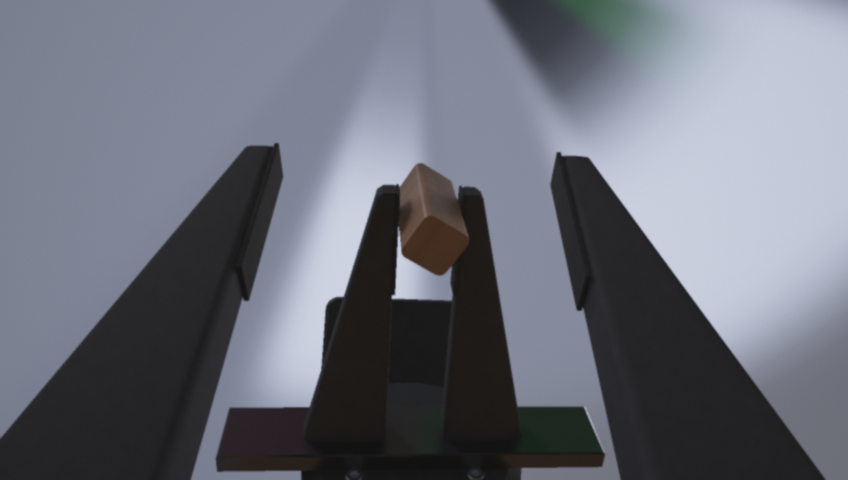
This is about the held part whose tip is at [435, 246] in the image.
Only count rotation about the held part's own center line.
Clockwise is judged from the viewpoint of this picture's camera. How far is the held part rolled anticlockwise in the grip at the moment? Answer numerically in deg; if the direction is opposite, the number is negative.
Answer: -31
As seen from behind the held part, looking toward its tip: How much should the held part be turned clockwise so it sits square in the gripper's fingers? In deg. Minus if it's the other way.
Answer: +31
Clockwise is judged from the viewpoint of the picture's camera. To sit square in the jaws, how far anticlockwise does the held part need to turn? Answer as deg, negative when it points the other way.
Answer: +31
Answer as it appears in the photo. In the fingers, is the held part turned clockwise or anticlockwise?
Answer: Clockwise
